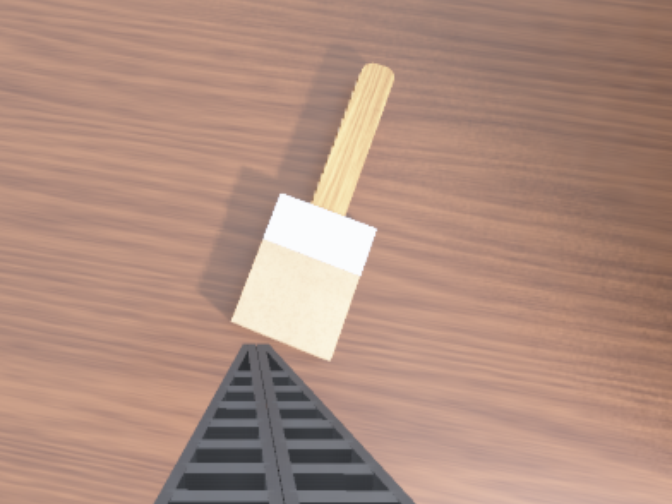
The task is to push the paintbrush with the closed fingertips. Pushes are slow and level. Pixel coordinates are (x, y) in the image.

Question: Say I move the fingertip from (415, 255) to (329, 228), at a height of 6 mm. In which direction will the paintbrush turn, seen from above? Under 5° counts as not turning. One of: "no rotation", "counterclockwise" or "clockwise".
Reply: no rotation
